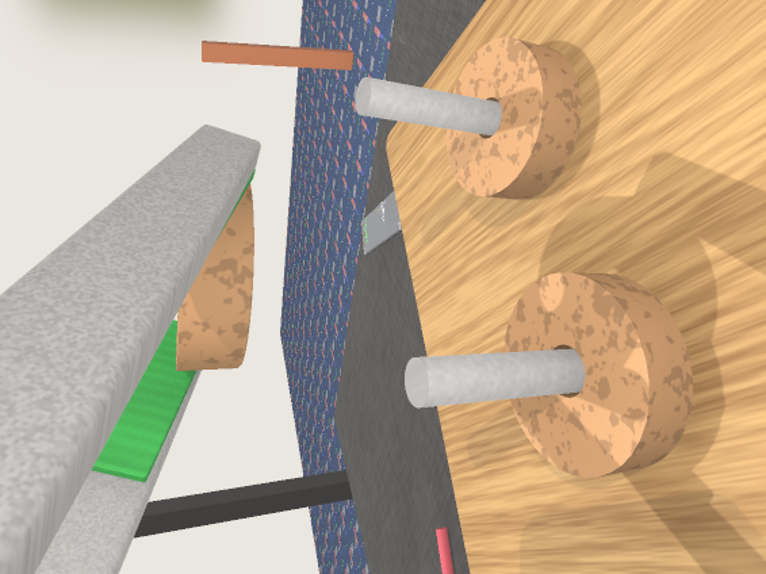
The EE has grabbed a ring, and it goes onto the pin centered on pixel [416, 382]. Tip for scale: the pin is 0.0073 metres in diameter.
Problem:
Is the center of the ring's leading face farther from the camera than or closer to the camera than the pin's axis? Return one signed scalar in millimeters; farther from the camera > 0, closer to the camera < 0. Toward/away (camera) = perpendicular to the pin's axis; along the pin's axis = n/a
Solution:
25.9

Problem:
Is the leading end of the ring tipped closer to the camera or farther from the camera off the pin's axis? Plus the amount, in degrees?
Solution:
6.8° closer
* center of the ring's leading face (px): (241,269)
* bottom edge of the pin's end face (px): (416,407)
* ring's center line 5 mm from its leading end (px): (212,269)
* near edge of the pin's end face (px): (428,384)
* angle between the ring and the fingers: 72.3°
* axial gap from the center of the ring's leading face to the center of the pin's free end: 20.5 mm
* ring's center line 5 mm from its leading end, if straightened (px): (212,269)
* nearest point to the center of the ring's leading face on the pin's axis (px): (283,392)
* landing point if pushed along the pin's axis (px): (347,271)
